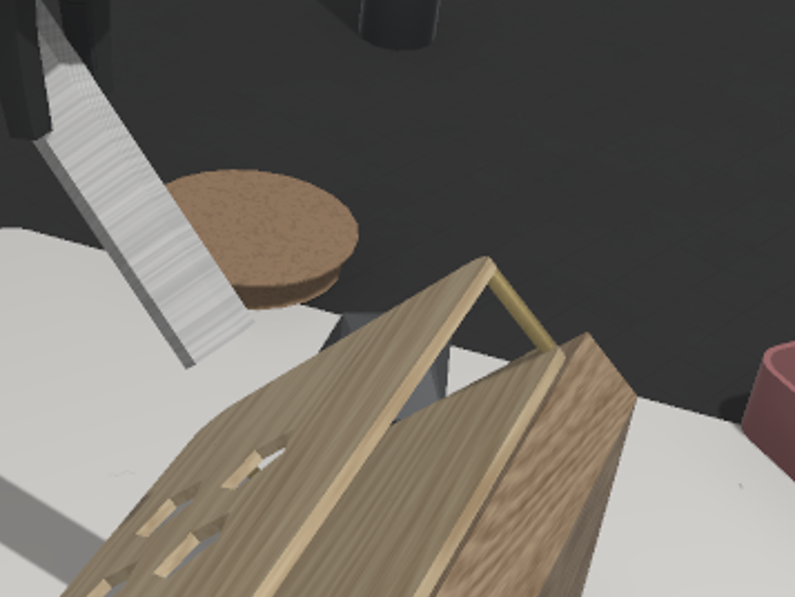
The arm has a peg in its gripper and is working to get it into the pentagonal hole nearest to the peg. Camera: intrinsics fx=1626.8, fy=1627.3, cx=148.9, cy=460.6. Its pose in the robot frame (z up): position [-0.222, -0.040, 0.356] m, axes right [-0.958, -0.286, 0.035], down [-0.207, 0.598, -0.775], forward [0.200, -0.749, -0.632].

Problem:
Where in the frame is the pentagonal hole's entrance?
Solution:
(257, 461)
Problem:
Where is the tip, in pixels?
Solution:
(220, 347)
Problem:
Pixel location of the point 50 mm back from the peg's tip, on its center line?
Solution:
(118, 195)
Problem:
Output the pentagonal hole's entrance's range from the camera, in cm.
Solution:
45.6 cm
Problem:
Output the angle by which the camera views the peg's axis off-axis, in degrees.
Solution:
88 deg
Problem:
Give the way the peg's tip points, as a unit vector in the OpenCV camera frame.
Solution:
[0.56, 0.83, 0.06]
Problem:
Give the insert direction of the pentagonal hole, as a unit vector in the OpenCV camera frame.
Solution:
[0.64, 0.75, 0.16]
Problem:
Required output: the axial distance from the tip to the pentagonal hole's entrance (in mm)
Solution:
31.7 mm
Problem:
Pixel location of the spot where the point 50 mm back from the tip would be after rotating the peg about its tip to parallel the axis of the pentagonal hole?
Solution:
(104, 205)
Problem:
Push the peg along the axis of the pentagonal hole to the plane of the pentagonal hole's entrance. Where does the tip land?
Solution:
(291, 434)
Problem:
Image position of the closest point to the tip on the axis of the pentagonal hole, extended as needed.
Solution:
(186, 374)
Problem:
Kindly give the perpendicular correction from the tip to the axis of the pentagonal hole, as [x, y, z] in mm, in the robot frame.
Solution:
[7.7, 6.0, -7.2]
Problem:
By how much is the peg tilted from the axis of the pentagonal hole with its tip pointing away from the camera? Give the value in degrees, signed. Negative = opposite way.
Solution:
-6
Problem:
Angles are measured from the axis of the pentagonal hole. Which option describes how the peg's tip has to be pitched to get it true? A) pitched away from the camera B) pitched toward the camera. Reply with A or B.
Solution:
A
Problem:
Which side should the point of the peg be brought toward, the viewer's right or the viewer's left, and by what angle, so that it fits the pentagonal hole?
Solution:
The viewer's right, 6°
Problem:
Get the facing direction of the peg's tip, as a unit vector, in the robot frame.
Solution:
[-0.69, 0.29, -0.66]
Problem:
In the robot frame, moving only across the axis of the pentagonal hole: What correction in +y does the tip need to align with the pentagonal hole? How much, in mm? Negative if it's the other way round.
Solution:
6.0
